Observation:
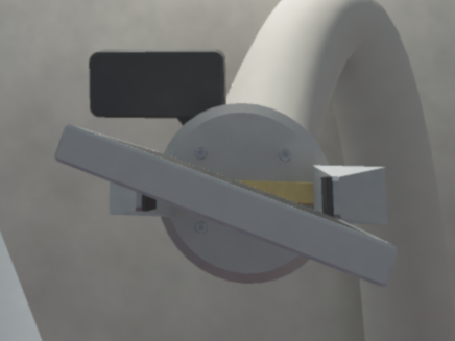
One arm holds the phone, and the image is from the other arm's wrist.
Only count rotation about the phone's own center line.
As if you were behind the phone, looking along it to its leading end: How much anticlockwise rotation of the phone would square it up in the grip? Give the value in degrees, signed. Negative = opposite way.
-19
